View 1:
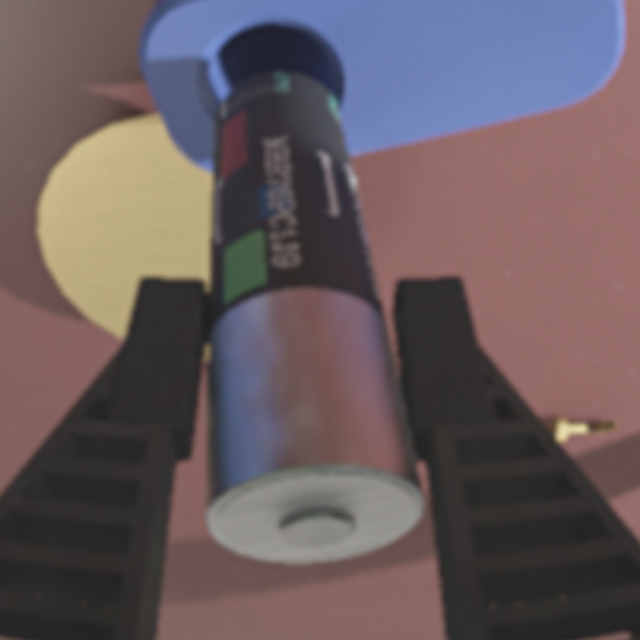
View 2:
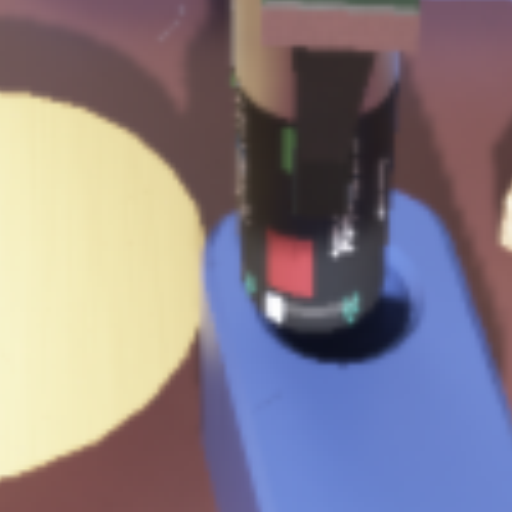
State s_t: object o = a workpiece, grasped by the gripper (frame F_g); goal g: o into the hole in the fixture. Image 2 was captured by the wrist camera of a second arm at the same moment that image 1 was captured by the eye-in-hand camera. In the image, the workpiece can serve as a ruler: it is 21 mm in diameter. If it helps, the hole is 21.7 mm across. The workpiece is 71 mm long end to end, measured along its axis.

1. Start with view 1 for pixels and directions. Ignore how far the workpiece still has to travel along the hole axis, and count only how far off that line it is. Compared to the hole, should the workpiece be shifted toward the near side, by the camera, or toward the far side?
Toward the near side, 4 mm.

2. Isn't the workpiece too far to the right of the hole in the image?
Yes

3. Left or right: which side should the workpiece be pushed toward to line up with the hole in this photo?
left

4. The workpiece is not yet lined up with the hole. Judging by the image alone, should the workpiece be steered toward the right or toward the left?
Toward the left

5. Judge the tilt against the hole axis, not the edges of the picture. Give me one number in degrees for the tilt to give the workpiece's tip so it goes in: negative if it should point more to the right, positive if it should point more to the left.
-4°
